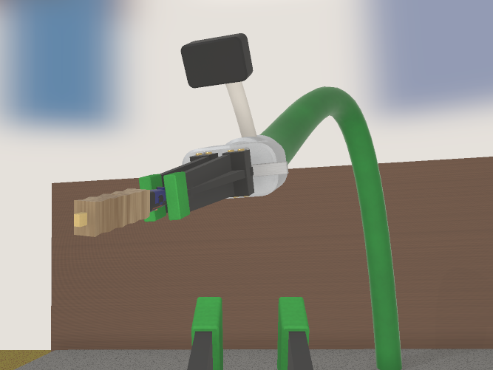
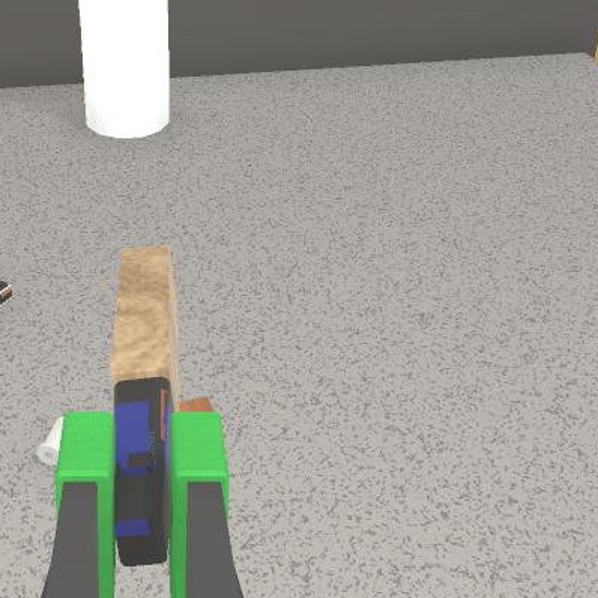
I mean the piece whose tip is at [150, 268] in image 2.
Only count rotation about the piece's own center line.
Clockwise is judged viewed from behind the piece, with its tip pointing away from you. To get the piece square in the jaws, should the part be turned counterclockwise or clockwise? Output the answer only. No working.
Clockwise
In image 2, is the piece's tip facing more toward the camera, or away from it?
Away
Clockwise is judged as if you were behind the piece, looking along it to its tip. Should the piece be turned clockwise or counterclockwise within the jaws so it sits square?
Clockwise
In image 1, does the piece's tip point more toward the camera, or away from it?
Toward
